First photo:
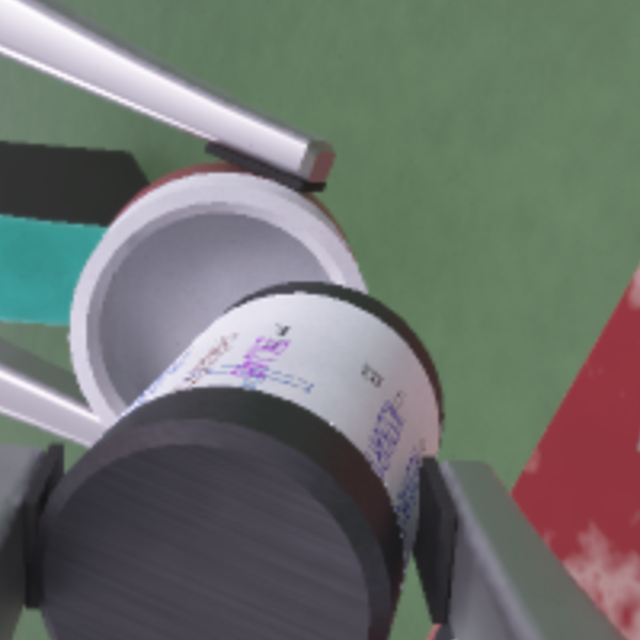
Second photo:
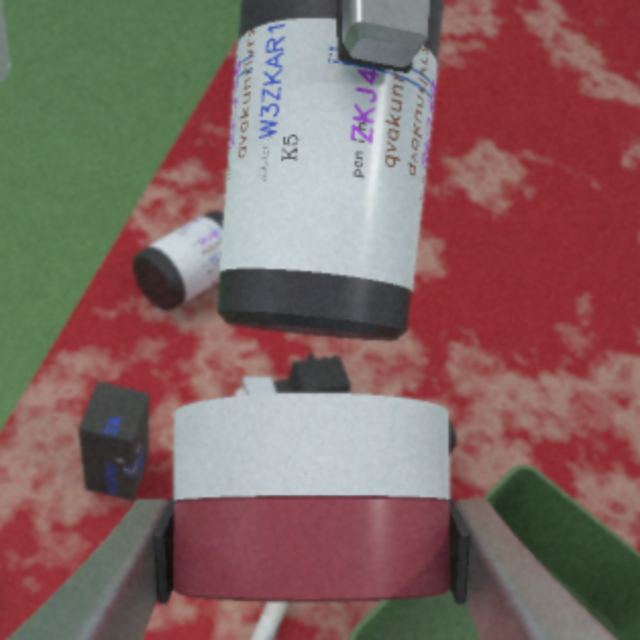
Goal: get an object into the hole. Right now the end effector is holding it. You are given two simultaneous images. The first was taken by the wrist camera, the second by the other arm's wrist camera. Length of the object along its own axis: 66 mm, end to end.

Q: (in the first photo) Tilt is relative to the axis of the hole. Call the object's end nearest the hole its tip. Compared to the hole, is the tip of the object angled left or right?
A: Right.

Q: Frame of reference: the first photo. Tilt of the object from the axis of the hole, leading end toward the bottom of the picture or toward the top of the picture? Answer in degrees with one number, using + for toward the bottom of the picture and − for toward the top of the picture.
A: -2

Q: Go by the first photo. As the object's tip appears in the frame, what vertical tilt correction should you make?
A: Tip tilted down

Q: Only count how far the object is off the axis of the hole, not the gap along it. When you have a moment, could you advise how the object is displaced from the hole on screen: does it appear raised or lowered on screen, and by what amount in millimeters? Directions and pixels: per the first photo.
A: Lowered, 5 mm

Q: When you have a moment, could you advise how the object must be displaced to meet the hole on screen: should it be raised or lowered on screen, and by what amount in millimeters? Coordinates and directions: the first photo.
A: Raised, 5 mm
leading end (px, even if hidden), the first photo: [314, 405]
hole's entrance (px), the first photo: [220, 338]
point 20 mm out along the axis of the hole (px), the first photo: [217, 371]
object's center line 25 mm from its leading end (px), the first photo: [280, 463]
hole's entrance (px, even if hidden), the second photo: [311, 416]
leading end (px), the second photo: [311, 332]
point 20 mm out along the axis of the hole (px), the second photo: [311, 310]
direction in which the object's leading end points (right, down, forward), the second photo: [-0.10, 0.98, 0.15]
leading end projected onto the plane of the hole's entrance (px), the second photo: [311, 426]
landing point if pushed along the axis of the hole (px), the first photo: [309, 370]

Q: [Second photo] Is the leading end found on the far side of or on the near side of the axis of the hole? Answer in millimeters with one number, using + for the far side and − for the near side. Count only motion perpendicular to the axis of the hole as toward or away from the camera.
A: 16

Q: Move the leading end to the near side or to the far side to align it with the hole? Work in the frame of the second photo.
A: near side
